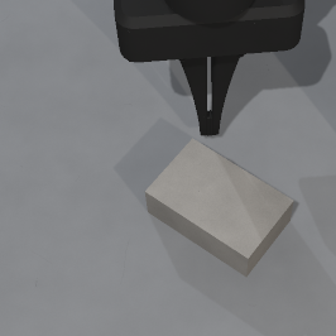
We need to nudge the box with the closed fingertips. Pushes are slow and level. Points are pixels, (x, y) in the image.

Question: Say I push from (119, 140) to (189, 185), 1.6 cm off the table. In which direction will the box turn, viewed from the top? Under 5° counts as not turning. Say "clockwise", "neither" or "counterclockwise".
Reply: neither
